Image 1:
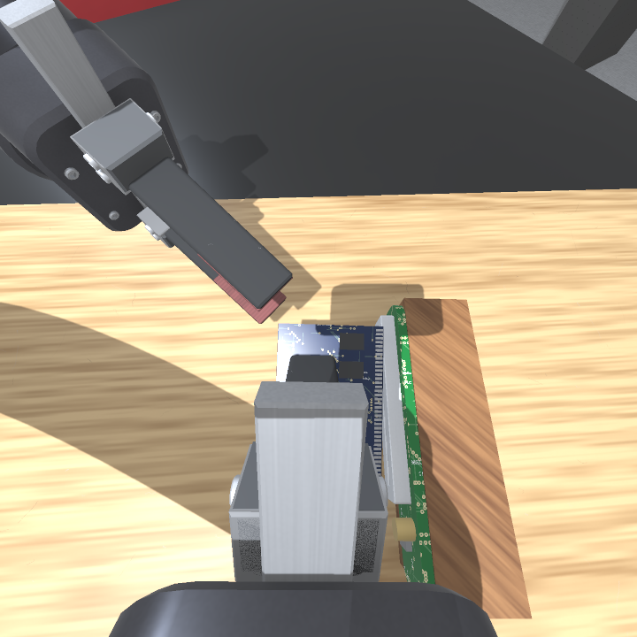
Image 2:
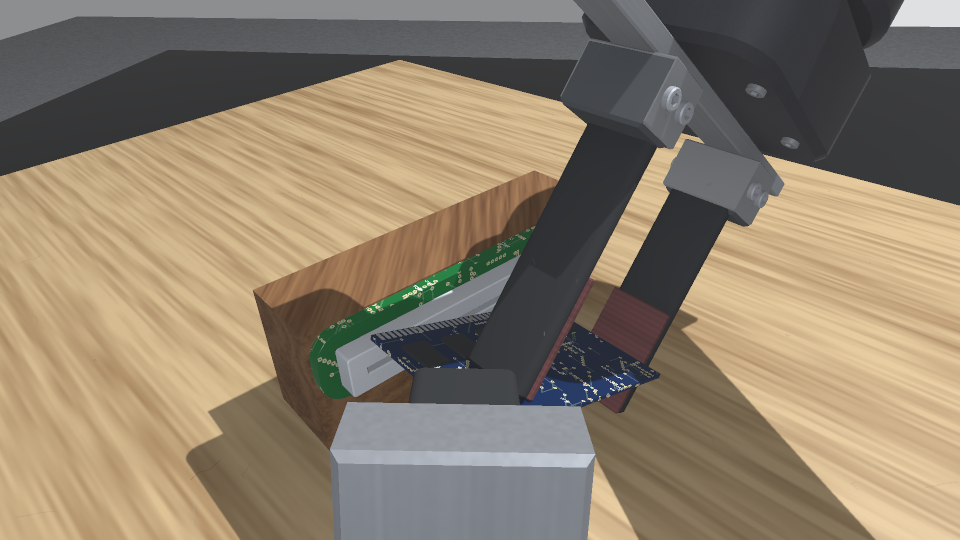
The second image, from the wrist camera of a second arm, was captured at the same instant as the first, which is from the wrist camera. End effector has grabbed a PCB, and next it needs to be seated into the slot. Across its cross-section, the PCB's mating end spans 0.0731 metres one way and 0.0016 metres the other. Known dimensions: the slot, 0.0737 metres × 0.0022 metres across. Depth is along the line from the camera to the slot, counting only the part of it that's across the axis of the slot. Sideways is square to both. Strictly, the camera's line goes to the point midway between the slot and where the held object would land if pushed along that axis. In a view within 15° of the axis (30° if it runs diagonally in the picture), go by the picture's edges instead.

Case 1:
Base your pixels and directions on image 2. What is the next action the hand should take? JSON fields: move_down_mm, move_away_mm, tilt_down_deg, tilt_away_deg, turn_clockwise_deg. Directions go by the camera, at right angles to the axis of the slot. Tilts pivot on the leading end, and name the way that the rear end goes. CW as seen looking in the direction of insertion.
{"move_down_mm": 0.1, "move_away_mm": 0.1, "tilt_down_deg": 0, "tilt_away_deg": 0, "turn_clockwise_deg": -18}
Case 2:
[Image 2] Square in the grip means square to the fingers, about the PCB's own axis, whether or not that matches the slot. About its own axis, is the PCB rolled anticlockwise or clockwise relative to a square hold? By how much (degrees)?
21° anticlockwise
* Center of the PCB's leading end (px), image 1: [382, 400]
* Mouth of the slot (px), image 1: [383, 400]
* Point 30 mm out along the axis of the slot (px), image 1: [322, 399]
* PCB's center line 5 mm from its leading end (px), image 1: [372, 399]
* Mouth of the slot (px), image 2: [464, 318]
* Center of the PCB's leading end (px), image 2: [465, 318]
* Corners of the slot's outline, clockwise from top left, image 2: [371, 366], [542, 273], [541, 278], [372, 372]
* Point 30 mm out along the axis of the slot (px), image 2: [528, 362]
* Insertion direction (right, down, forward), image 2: [-0.65, -0.39, 0.65]
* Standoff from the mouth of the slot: 0 mm
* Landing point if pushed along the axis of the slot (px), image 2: [464, 317]
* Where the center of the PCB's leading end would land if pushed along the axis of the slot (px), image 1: [383, 400]
